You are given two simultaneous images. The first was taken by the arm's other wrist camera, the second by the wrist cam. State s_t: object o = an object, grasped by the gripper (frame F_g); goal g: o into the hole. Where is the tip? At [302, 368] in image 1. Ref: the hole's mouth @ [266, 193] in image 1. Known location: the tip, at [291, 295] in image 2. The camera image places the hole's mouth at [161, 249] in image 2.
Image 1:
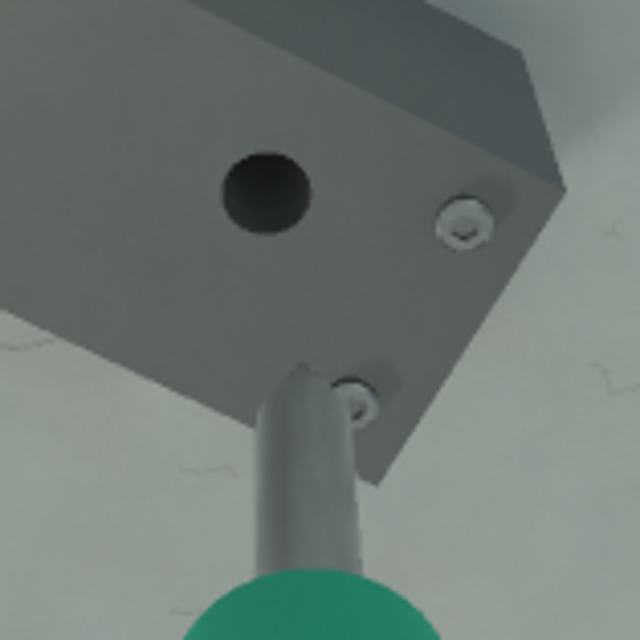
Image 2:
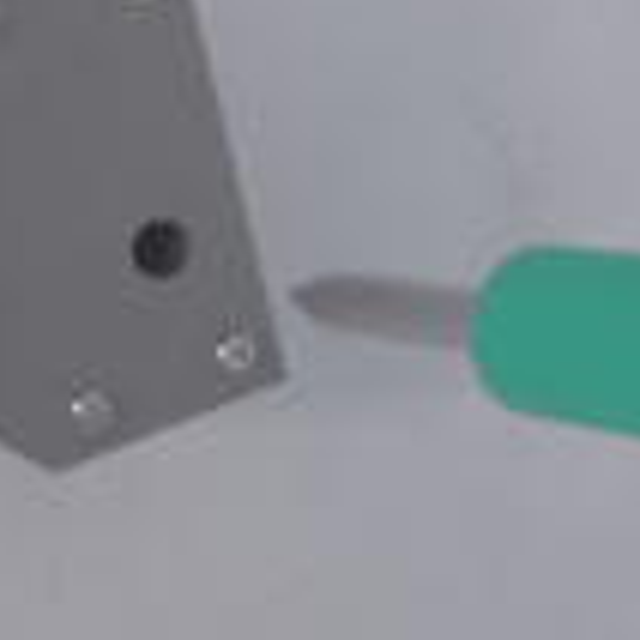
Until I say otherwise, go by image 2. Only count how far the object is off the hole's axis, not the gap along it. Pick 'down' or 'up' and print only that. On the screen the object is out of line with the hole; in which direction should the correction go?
up
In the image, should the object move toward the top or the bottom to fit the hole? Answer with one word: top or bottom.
top
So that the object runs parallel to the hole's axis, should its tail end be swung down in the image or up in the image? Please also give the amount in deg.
Down, 4°
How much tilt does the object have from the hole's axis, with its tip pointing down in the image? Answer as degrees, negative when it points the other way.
4
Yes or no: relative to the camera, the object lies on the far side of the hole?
Yes
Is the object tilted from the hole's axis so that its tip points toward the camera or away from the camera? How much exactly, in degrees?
Toward, 1°
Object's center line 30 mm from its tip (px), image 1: [308, 595]
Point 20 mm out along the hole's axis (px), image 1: [273, 315]
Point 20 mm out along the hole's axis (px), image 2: [245, 273]
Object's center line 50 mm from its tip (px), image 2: [615, 341]
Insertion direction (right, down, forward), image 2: [-0.63, -0.11, 0.77]
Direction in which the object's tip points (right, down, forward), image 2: [-0.66, -0.04, 0.75]
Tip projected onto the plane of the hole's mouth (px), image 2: [171, 259]
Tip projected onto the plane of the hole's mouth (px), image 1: [289, 193]
